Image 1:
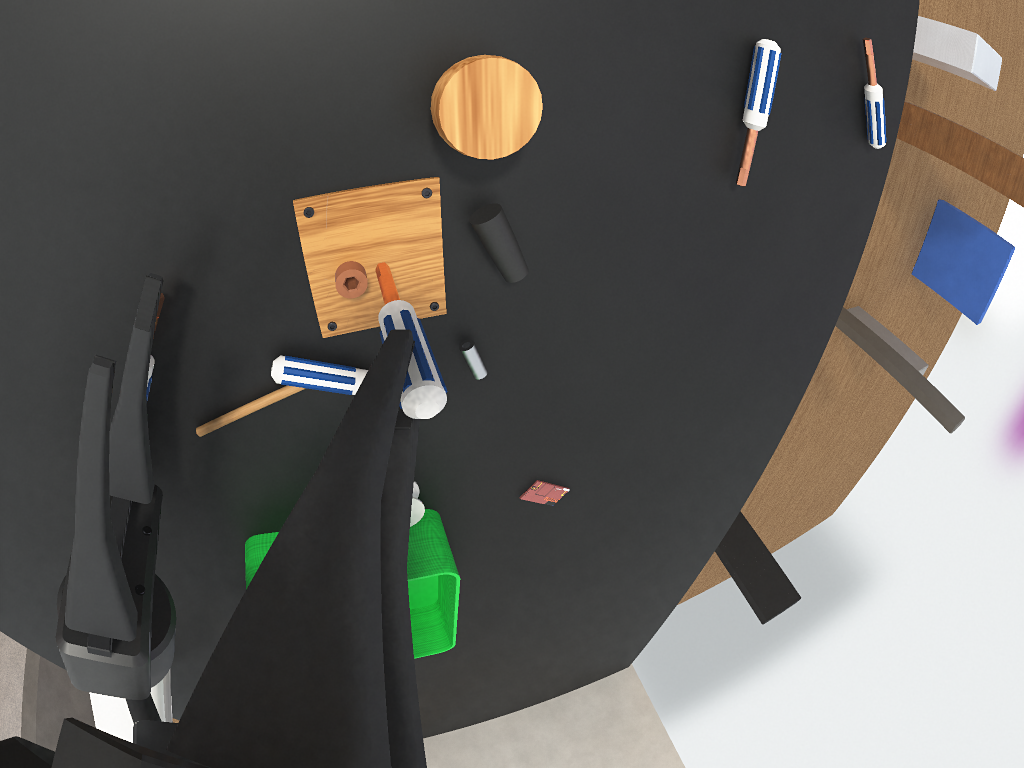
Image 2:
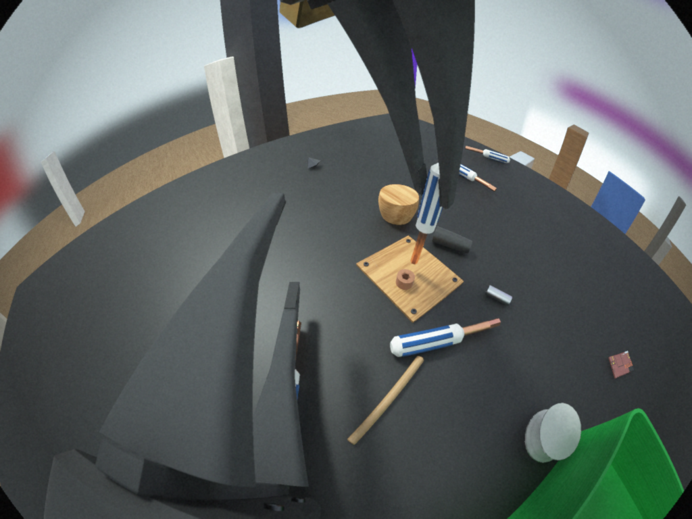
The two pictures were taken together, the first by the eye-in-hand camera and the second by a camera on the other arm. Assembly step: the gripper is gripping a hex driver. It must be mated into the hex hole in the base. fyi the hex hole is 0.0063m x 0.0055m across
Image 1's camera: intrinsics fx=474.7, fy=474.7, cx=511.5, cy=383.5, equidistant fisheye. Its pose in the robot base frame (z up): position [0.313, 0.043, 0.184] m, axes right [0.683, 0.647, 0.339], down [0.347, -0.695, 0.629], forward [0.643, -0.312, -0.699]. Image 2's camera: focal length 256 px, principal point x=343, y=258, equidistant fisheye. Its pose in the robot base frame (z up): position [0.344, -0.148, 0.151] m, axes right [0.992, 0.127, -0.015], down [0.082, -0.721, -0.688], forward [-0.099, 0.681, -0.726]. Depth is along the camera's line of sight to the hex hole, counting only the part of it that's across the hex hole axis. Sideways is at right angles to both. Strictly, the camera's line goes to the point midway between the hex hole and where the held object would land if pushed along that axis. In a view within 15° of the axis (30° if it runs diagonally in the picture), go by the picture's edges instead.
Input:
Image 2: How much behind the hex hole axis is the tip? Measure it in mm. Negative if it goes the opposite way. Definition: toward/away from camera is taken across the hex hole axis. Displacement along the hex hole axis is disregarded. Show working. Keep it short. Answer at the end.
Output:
Image 2: tip at x=413, y=262, hex hole at x=406, y=276
Image 1: tip at x=382, y=267, hex hole at x=351, y=284
Let g be the gap along the axis, d the offset away from image 2's camera, and s the offset to the right in image 2
s ≈ 2.9 mm
In image 2 it looks 11.6 mm out along the axis: 0.66 g + 0.75 d - 0.01 s = 11.6
In image 1 it looks -4.6 mm out along the axis: 0.47 g - 0.53 d + 0.71 s = -4.6
Solving: g = 1.7 mm, d = 14.0 mm
So: 14.0

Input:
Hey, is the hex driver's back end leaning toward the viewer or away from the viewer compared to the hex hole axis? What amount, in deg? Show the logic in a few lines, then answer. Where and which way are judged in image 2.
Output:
If it were straight, the hex driver would be seen about 45° from end-on
It's seen about 44° from end-on
Its back end leans 45 - 44 = 1° toward the viewer, so its tip points away from the viewer
So: Toward, 1 degree

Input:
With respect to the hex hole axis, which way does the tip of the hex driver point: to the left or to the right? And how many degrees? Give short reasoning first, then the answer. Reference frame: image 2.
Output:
Tip at x=413, y=262
50 mm back along its center line: x=430, y=209
If it were straight, that would be at x=427, y=207
The difference has a component of 3.8 px to the right
At about 1.58 px/mm, that's 3.8 / 1.58 = 2.4 mm
Its back end leans asin(2.4 / 50) = 3° that way, so its tip points to the left
So: Left, 3 degrees
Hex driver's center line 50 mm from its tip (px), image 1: x=404, y=341
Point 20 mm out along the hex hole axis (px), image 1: x=355, y=308
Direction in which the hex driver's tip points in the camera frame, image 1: [-0.36, -0.66, 0.66]
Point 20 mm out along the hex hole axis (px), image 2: x=410, y=256
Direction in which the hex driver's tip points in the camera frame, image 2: [-0.03, 0.67, 0.74]
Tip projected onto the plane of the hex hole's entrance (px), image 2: x=413, y=263
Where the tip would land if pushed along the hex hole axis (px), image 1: x=381, y=266

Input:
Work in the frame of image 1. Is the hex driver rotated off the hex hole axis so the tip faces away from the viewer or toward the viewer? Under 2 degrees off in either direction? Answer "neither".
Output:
Toward

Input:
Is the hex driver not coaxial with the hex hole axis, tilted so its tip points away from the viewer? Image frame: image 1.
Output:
No

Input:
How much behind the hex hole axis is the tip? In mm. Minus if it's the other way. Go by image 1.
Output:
-5.1

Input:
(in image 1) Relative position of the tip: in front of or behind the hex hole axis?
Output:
In front
